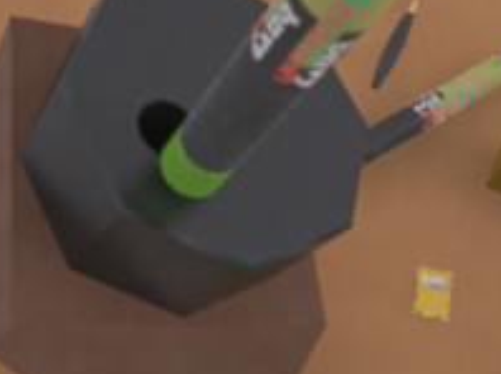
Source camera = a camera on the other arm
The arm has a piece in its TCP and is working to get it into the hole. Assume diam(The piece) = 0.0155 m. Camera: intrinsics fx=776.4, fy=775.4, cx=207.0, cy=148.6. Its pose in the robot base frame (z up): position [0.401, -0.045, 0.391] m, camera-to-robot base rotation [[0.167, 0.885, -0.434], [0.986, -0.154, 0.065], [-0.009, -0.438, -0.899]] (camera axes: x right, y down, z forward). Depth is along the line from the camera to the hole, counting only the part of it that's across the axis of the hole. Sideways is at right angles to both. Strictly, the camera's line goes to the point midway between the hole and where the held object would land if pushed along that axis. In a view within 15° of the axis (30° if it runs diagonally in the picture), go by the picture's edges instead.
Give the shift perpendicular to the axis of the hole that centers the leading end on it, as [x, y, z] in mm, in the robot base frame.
[-11.9, -2.6, 1.6]

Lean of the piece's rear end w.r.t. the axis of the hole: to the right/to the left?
Left

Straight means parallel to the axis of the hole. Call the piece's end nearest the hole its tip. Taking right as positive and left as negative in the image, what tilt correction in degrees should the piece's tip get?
-3°

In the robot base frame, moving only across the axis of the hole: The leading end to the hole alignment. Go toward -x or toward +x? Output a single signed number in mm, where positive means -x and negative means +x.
11.9

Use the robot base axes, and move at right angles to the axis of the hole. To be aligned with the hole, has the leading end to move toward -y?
Yes

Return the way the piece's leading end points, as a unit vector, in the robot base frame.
[-0.01, -0.39, -0.92]

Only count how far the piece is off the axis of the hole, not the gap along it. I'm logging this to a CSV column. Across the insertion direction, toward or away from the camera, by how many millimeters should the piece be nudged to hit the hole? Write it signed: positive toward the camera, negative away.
-6.3
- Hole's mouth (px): (167, 128)
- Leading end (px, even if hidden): (190, 169)
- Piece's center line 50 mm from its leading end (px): (286, 53)
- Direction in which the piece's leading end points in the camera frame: [-0.38, 0.45, 0.81]
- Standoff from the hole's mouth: 2.4 mm
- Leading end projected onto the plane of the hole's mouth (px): (186, 173)
